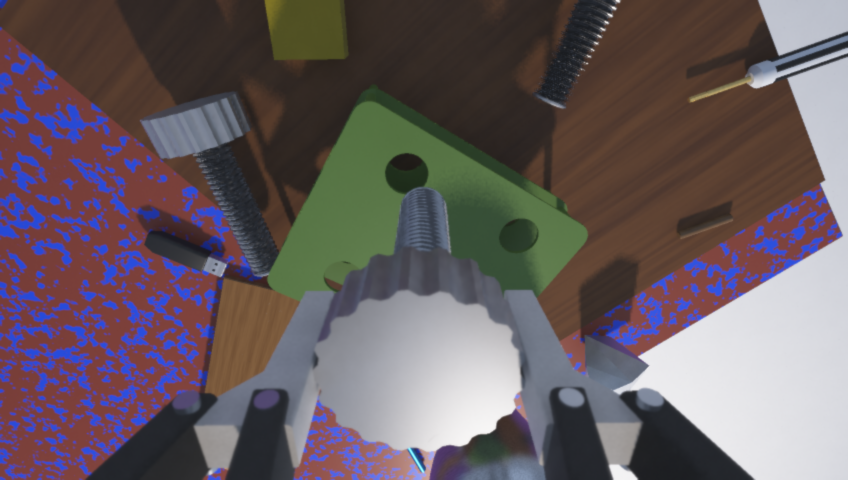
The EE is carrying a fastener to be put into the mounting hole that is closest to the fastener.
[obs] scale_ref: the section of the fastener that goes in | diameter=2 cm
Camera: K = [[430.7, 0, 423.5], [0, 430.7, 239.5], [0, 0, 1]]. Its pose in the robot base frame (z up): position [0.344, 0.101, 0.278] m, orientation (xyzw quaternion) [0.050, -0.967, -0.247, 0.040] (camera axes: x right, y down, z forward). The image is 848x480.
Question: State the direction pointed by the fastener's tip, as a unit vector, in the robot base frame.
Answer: [-0.07, 0.03, -1.00]

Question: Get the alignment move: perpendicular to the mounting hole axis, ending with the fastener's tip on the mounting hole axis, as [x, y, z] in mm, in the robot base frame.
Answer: [7.3, -4.5, 0.0]

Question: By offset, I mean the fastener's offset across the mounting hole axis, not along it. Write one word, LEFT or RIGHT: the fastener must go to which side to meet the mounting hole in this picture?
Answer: LEFT

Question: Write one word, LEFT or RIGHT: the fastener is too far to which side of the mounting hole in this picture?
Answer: RIGHT

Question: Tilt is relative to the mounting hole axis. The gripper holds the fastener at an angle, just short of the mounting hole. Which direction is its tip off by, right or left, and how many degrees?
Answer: Right, 3.4 degrees

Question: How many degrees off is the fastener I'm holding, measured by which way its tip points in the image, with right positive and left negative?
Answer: 3.4°

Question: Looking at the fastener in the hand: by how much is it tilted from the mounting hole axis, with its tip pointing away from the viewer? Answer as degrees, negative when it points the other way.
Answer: 2.3

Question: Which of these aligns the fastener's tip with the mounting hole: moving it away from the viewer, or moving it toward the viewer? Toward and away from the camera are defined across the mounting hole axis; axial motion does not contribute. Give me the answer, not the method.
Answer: toward

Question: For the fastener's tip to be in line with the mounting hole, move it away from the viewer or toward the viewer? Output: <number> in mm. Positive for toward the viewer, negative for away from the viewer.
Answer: 5.8

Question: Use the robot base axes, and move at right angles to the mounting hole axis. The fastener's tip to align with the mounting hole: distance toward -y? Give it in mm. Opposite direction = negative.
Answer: 4.5
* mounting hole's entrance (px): (406, 174)
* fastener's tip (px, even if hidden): (423, 207)
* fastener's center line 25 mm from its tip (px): (422, 232)
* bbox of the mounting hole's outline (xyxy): [385, 153, 428, 194]
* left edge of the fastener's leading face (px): (402, 208)
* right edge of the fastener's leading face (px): (444, 206)
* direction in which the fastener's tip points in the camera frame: [0.01, -0.45, 0.89]
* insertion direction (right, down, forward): [-0.05, -0.48, 0.87]
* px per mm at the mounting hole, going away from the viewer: 2.0
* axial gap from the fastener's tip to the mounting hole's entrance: 27.0 mm
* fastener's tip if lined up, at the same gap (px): (407, 196)
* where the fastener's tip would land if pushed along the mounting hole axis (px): (420, 184)
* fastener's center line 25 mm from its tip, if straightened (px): (426, 234)
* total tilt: 4.1°
